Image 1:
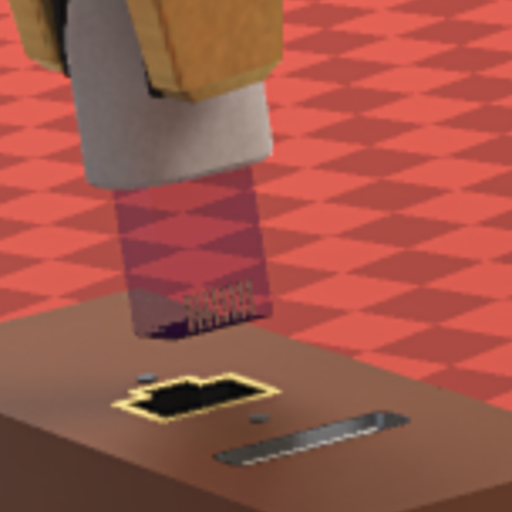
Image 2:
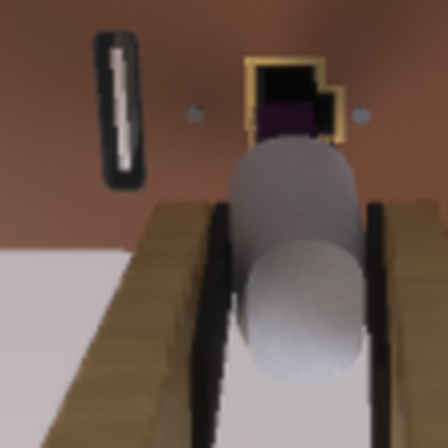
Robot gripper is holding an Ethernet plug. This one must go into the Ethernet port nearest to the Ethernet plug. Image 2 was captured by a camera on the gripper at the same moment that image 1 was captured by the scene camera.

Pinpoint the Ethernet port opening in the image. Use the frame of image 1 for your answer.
[197, 398]
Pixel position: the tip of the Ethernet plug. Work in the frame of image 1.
[204, 326]
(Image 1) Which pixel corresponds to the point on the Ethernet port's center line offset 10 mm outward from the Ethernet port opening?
[189, 296]
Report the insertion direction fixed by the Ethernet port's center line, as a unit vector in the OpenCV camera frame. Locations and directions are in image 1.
[0.10, 0.98, 0.18]
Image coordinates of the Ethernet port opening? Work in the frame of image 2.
[286, 113]
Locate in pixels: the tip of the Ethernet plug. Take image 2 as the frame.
[281, 151]
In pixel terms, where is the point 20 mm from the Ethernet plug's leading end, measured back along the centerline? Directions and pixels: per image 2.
[294, 238]
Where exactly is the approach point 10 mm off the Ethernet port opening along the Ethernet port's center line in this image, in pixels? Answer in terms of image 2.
[281, 153]
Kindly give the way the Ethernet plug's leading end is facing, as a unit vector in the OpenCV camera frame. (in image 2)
[-0.08, -0.48, 0.87]
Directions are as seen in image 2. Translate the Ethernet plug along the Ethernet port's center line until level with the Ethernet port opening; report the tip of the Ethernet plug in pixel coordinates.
[284, 124]
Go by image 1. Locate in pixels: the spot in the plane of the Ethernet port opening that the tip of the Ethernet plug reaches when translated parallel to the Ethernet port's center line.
[209, 395]
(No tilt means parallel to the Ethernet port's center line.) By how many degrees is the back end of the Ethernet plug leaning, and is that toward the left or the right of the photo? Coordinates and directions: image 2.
7°, toward the right.
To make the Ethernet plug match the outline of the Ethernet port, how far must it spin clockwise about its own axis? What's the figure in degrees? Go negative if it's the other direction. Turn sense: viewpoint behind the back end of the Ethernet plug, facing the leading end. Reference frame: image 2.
0
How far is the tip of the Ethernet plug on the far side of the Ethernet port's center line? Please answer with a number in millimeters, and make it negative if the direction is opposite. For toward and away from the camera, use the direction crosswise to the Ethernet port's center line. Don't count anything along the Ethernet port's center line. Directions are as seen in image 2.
+1.3
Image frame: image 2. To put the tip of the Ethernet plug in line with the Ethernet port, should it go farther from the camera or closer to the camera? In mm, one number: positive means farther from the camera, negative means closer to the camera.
-1.3
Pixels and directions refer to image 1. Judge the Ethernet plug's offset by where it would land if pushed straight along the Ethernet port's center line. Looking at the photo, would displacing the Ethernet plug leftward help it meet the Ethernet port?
Yes
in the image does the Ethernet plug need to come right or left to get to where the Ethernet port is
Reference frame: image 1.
left
